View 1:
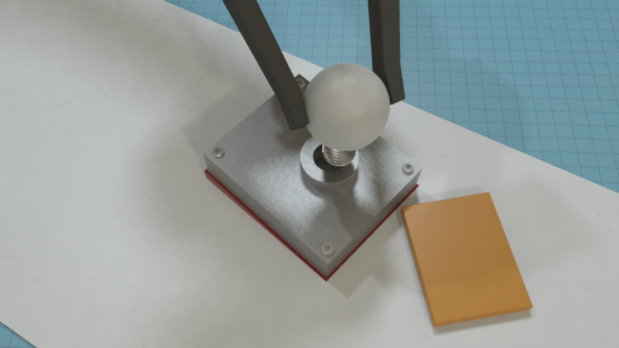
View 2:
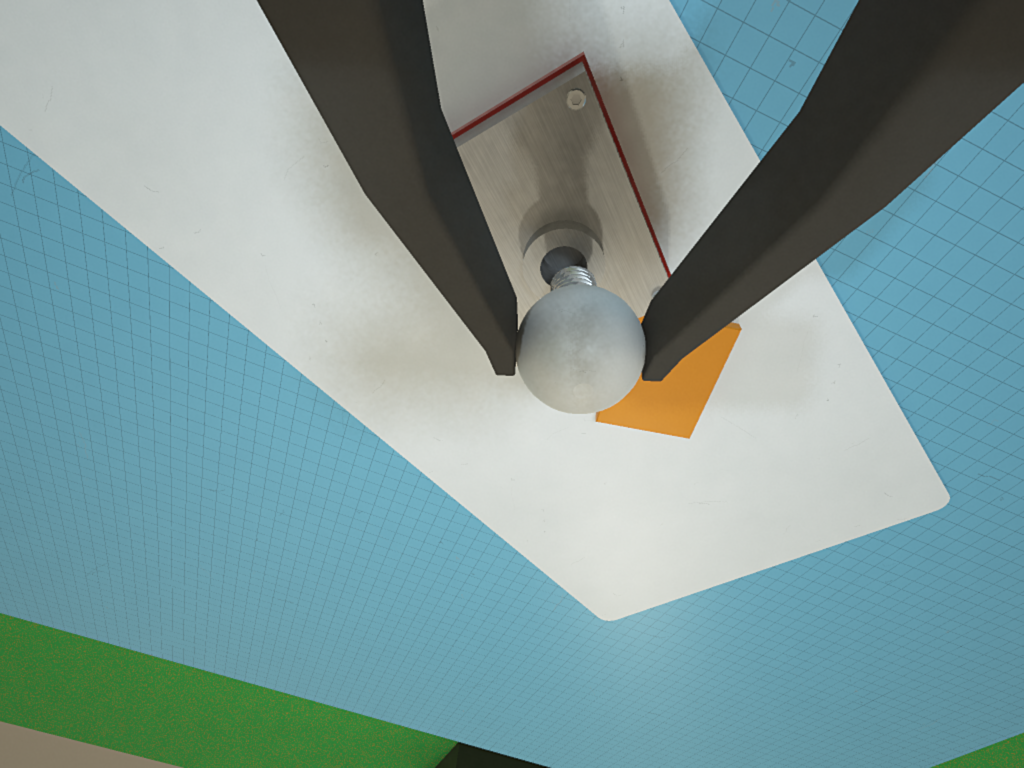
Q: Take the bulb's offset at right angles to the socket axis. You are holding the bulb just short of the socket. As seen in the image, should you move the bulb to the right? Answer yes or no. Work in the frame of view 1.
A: No
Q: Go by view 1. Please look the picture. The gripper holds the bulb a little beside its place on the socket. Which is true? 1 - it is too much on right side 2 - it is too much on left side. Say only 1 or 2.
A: 1
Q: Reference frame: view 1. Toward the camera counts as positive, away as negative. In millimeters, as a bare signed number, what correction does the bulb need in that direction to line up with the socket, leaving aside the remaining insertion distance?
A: -1.4
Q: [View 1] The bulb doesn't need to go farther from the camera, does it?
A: Yes, it does.
